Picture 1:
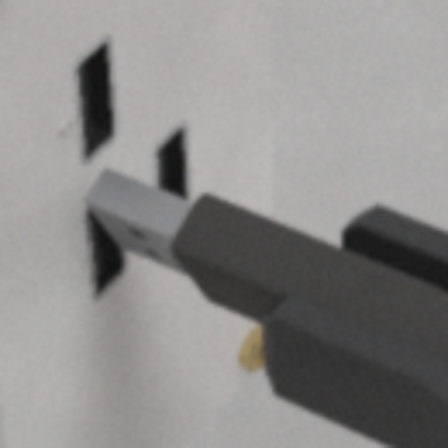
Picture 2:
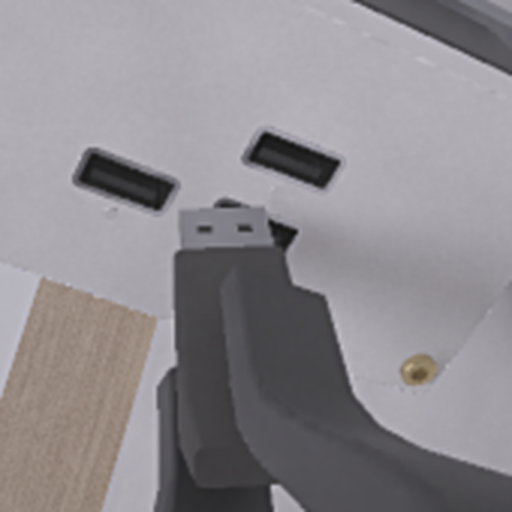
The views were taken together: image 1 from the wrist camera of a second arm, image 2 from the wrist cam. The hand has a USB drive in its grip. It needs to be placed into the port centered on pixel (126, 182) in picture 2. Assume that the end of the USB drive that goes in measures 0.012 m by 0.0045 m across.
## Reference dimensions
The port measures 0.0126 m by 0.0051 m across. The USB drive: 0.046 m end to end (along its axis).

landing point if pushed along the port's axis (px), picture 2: (220, 216)

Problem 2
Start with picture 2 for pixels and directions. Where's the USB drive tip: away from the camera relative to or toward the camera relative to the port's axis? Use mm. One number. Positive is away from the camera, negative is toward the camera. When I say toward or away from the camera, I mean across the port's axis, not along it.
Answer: 7.2

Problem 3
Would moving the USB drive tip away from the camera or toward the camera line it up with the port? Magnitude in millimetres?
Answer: toward, 7.2 mm
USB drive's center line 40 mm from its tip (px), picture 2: (248, 423)
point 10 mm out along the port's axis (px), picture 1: (174, 134)
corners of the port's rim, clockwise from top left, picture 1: (77, 65), (107, 39), (114, 134), (85, 160)
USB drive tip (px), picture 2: (221, 220)
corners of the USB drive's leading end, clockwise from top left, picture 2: (178, 208), (264, 205), (263, 232), (178, 235)
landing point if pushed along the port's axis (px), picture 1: (105, 204)
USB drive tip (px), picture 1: (112, 207)

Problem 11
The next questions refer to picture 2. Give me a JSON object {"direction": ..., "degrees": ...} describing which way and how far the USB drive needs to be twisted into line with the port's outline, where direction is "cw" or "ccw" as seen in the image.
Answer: {"direction": "cw", "degrees": 26}

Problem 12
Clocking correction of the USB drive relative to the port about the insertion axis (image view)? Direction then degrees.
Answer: CW 26 deg

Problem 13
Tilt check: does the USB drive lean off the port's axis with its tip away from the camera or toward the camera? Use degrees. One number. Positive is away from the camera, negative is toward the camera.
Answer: 1

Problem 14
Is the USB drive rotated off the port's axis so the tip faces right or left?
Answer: right
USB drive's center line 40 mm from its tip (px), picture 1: (434, 344)
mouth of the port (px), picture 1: (96, 100)
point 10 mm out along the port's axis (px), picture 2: (126, 221)

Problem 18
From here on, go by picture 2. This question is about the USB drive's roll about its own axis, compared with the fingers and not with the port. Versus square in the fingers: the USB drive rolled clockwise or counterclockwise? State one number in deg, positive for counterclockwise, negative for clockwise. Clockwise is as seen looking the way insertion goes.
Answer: 26

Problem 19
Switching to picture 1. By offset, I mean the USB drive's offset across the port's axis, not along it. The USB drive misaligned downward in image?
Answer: Yes
